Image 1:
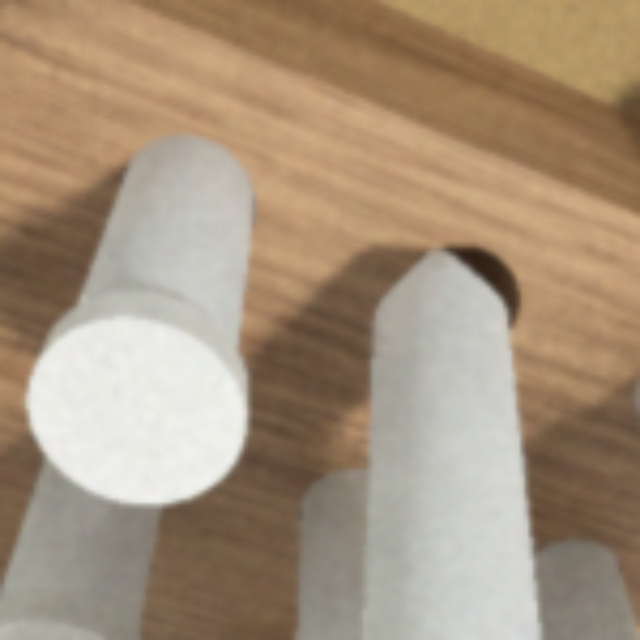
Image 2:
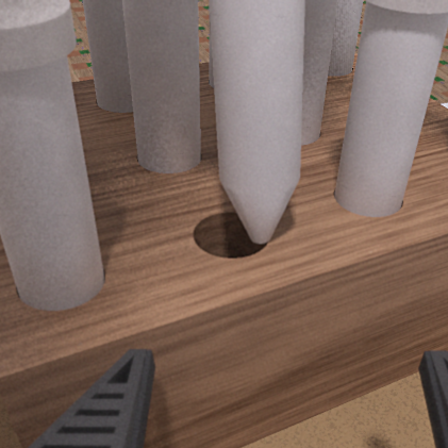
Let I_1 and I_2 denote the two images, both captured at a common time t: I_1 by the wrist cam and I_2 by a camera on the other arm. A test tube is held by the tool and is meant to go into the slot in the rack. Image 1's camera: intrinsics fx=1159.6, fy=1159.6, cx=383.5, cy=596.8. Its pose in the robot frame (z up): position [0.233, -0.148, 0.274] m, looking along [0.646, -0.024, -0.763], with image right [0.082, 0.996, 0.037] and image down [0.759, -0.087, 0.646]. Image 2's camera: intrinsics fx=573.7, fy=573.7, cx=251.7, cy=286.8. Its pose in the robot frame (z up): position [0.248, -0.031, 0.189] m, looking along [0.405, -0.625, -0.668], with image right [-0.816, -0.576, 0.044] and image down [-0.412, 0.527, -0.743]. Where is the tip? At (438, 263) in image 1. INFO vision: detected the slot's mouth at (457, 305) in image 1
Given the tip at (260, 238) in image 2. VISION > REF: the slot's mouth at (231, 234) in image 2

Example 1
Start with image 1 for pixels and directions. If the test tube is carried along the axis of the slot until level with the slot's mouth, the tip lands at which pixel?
(438, 262)
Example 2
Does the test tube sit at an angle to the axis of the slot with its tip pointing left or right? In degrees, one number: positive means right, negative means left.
+4
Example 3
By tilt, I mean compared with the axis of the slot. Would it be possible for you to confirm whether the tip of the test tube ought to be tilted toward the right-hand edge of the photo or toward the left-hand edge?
It ought to be tilted toward the left-hand edge.
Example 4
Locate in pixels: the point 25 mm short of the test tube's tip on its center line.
(441, 353)
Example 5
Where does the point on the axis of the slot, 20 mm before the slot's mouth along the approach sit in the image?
(468, 362)
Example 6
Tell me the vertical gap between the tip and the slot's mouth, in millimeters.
0.5
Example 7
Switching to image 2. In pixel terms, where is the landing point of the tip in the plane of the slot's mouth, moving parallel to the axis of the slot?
(260, 240)
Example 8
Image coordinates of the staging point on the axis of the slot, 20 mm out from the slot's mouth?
(233, 171)
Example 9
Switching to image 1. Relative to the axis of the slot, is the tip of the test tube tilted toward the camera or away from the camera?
toward
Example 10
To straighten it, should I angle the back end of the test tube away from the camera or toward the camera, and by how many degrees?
Toward the camera, 7 degrees
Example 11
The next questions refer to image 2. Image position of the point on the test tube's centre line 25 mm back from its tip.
(259, 152)
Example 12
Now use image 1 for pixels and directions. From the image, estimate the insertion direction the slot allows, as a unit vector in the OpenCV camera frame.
[-0.04, -0.65, 0.76]
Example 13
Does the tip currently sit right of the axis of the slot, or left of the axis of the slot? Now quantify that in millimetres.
1.9 mm left
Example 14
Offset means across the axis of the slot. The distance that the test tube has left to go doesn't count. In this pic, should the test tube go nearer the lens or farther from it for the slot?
Farther
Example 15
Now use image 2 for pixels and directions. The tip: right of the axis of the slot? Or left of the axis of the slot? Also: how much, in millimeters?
8.2 mm right
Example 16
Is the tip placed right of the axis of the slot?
yes
